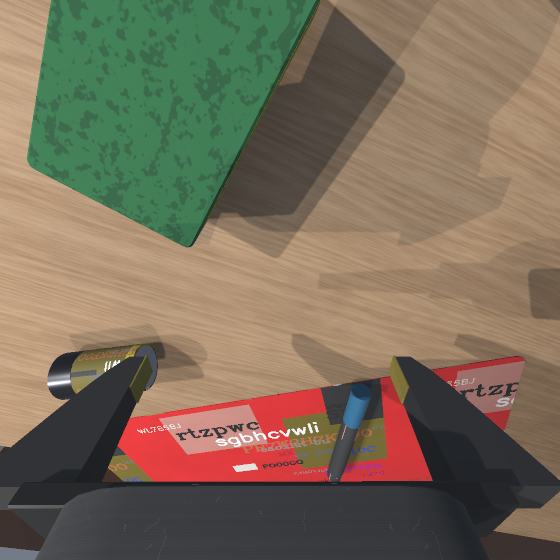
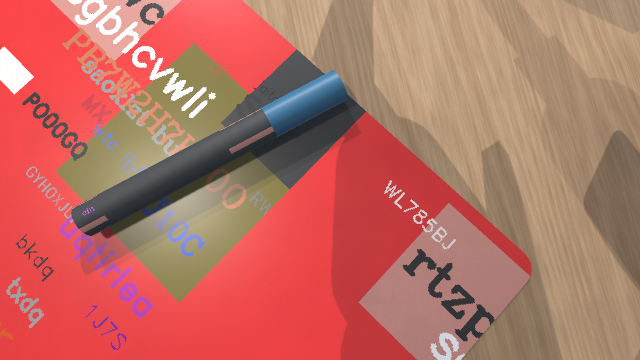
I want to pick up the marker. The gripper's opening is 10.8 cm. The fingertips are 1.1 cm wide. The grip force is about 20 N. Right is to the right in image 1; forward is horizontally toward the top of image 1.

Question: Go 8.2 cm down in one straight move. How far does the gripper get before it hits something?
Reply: About 7.0 cm
